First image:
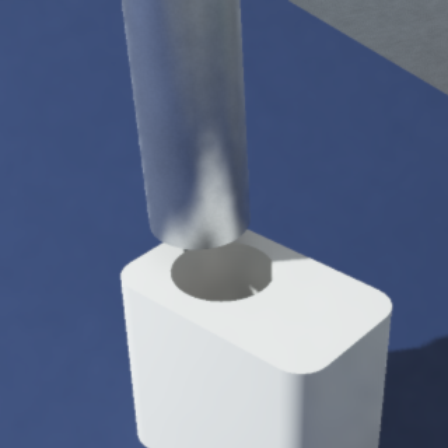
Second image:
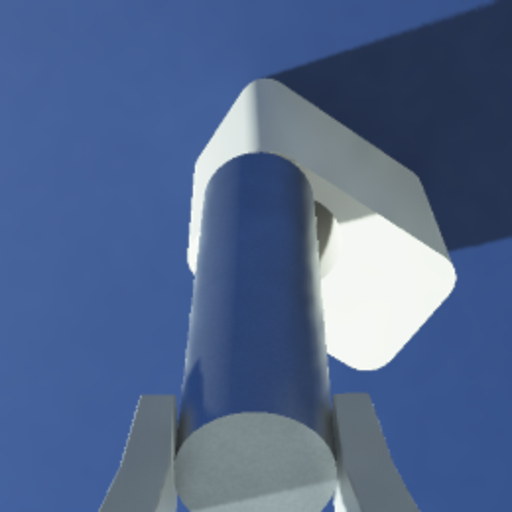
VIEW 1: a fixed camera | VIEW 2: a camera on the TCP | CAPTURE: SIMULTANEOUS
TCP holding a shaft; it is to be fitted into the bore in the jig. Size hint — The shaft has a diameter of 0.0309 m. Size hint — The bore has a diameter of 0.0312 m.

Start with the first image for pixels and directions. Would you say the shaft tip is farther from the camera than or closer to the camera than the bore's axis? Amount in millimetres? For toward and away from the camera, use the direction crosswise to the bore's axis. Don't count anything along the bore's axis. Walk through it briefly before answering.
The first image: tip at (200, 220), bore at (222, 270)
The second image: tip at (258, 205), bore at (288, 244)
Let g be the gap along the axis, d the offset away from the first image's camera, and s the offset to the right in the first image
s ≈ -6.2 mm
In the first image it looks 15.6 mm out along the axis: 0.82 g + 0.58 d + 0.01 s = 15.6
In the second image it looks -11.6 mm out along the axis: 0.44 g - 0.9 d - 0.05 s = -11.6
Solving: g = 7.2 mm, d = 16.8 mm
=> farther, 16.8 mm
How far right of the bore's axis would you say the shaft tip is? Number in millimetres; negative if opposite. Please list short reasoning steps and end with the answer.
Tip at (200, 220), bore at (222, 270)
Gap along the axis ≈ 7.3 mm
Pushed straight in, it lands at (201, 240)
Its miss has a component of 20.4 px left
Scale that way ≈ 3.28 px/mm
Offset = 20.4 / 3.28 = 6.2 mm
=> -6.2
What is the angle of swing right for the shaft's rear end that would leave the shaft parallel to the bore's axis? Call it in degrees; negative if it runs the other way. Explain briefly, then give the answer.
Tip at (200, 220)
50 mm back along its center line: (187, 69)
If it were straight, that would be at (193, 66)
The difference has a component of 5.9 px left
At about 3.64 px/mm, that's 5.9 / 3.64 = 1.6 mm
Its rear end leans asin(1.6 / 50) = 2° that way, so its tip points right
=> 2
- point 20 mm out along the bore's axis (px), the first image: (220, 213)
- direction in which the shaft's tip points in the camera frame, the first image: [0.02, 0.76, 0.65]
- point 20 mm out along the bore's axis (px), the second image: (291, 276)
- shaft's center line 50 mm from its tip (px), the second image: (257, 298)
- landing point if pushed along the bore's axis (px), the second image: (258, 194)
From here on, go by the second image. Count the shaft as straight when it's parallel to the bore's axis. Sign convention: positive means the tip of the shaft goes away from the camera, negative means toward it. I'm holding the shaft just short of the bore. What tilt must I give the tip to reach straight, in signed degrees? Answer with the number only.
2
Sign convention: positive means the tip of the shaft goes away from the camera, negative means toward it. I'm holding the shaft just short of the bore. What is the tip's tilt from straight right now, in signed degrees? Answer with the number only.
-2
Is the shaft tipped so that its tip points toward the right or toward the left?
Its tip points toward the right.
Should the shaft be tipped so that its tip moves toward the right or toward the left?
Its tip should move toward the left.
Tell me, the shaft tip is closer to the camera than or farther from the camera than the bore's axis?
closer
